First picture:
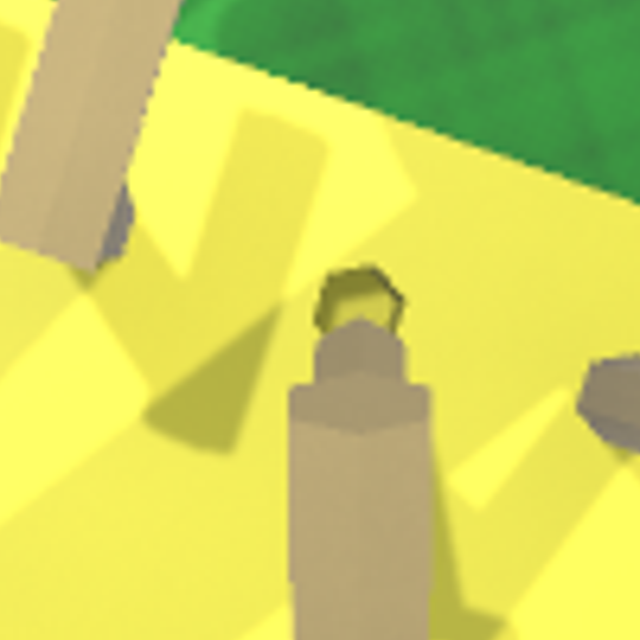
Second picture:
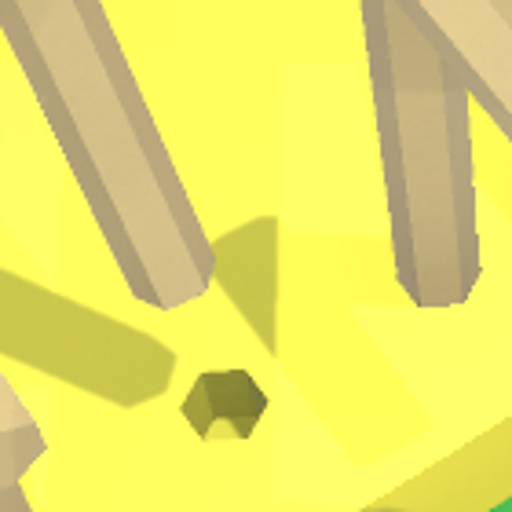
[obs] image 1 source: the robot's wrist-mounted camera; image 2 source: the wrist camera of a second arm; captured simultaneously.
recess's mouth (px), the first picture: (359, 310)
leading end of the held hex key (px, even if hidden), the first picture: (360, 361)
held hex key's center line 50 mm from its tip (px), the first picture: (360, 605)
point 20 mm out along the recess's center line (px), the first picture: (378, 312)
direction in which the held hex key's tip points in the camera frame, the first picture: [0.00, -0.45, 0.89]
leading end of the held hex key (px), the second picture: (176, 281)
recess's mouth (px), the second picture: (224, 405)
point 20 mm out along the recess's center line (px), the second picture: (199, 317)
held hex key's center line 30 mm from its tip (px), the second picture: (74, 63)
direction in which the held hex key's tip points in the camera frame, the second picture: [0.24, 0.59, 0.77]
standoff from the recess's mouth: 20.2 mm
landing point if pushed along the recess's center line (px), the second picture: (203, 372)
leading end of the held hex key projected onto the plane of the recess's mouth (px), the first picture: (342, 355)
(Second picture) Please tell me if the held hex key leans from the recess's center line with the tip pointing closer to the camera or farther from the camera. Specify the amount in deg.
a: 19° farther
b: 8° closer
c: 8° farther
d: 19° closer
d
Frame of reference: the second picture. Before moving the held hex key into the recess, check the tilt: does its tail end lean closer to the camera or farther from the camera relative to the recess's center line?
farther
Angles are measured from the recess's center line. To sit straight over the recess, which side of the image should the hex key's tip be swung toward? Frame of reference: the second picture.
Left
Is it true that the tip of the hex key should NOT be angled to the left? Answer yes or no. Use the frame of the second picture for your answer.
no
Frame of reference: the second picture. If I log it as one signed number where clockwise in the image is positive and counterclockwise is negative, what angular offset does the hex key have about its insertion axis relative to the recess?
-19°
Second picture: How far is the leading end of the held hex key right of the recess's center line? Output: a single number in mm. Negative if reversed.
-1.3
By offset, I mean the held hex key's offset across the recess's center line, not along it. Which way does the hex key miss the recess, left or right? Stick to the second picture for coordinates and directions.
left
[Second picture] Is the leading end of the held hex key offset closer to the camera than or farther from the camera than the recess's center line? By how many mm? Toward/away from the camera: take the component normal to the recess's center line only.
farther, 4.8 mm
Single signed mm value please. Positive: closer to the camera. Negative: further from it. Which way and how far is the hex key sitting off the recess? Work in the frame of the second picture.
-4.8
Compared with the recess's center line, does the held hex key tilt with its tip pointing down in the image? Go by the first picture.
no
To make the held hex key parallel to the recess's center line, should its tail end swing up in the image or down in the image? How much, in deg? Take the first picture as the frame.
up, 19°
